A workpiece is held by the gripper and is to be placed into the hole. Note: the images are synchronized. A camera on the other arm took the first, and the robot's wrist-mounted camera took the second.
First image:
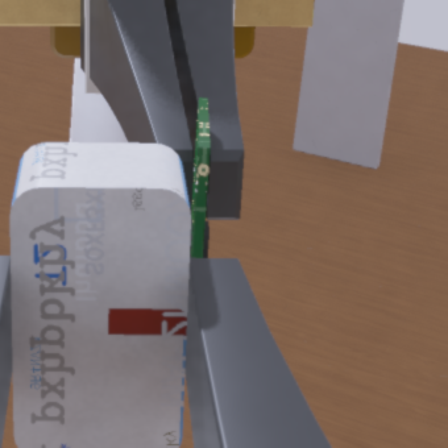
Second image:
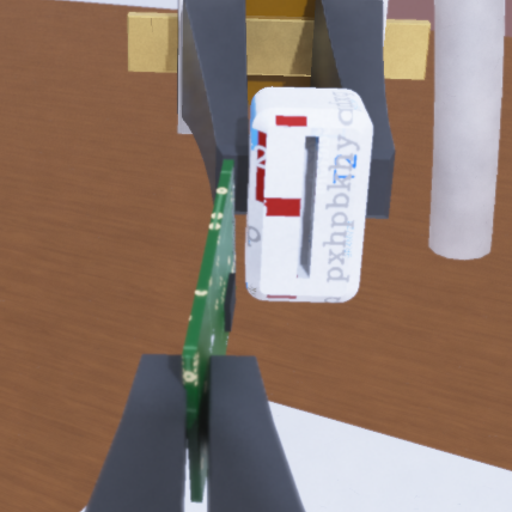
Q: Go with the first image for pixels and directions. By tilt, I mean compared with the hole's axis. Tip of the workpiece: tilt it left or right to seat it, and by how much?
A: Right by 4°
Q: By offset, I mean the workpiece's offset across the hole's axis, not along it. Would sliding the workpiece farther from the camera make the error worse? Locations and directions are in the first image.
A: Yes
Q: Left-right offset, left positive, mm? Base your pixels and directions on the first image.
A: -13.2 mm
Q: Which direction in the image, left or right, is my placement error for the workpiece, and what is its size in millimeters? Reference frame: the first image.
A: Right, 13.2 mm
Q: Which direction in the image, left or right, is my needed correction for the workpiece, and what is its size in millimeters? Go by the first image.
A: Left, 13.2 mm
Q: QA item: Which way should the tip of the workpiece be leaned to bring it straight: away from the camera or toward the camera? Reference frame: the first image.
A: The tip should be leaned 11° away from the camera.
